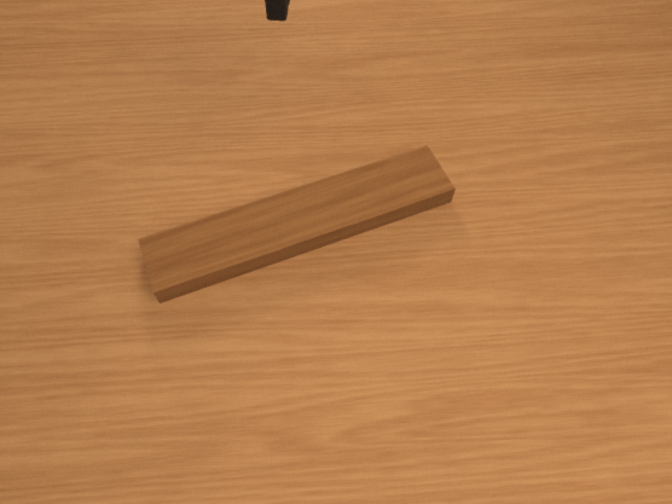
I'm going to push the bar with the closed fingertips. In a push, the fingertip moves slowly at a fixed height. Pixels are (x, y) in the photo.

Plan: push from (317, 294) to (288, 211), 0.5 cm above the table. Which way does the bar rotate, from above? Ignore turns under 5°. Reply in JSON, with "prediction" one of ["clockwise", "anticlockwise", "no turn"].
{"prediction": "clockwise"}
